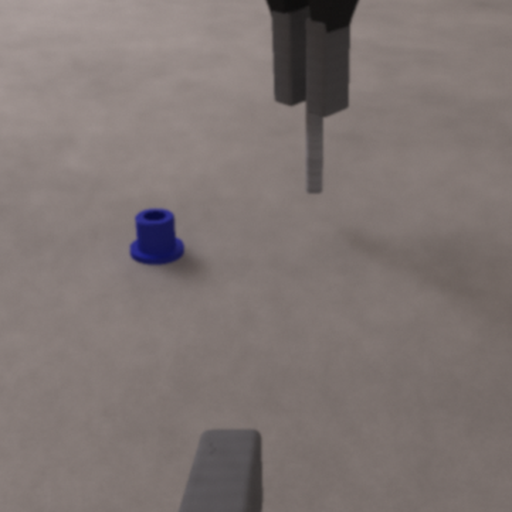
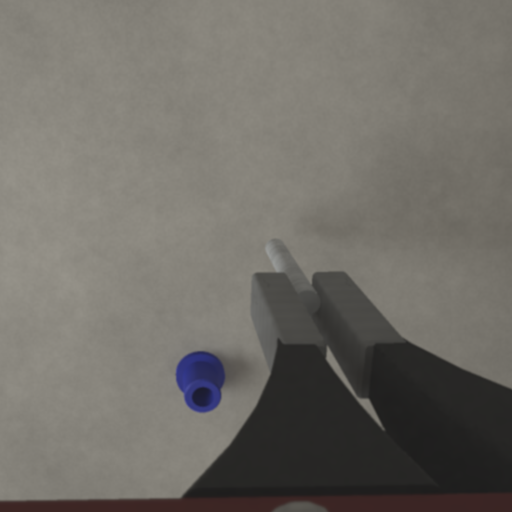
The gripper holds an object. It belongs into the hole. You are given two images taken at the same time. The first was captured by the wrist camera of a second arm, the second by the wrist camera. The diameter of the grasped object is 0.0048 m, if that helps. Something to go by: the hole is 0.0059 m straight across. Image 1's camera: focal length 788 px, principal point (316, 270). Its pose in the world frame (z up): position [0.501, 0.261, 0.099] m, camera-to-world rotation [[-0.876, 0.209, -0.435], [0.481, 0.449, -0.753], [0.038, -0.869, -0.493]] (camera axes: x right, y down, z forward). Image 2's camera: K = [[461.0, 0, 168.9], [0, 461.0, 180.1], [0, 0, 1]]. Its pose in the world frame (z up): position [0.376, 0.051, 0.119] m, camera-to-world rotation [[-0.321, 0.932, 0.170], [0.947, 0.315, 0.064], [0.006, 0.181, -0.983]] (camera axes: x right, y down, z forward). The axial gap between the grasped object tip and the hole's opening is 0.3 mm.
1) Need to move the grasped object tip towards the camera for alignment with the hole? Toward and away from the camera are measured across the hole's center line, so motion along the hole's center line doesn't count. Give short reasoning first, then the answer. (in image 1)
Image 1: tip at (314, 190), hole at (154, 215)
Image 2: tip at (275, 247), hole at (202, 397)
Let g be the gap along the axis, d the offset away from image 1's camera, and s the offset to the right in image 1
s ≈ 42.0 mm
In image 1 it looks 4.5 mm out along the axis: 0.9 g + 0.43 d - 0.05 s = 4.5
In image 2 it looks -31.2 mm out along the axis: 0.59 g - 0.61 d - 0.53 s = -31.2
Solving: g = 0.2 mm, d = 14.9 mm
Answer: yes
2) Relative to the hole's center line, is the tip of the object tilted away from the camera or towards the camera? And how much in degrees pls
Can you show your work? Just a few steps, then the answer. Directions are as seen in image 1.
If it were straight, the object would be seen about 66° from end-on
It's seen about 68° from end-on
Its tail end leans 68 - 66 = 2° away from the camera, so its tip points towards the camera
Answer: towards, 2°
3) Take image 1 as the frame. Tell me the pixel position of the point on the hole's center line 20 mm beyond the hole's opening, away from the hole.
(149, 141)
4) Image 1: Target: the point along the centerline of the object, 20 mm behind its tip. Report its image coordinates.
(314, 120)
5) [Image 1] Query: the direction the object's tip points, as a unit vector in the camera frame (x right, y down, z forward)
[-0.01, 0.89, 0.46]
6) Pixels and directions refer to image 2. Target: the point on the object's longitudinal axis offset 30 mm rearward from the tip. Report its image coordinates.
(305, 300)
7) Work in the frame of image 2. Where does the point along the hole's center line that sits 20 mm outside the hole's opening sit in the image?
(209, 455)
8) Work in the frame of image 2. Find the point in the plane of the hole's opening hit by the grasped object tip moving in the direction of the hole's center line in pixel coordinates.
(274, 247)
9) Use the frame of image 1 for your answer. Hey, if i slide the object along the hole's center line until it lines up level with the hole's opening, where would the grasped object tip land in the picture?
(314, 191)
